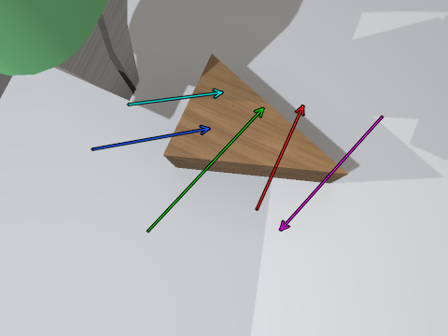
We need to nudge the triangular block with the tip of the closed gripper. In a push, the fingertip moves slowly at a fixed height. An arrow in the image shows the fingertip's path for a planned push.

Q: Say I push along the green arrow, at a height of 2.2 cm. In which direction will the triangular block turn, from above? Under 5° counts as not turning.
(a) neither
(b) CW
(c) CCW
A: b
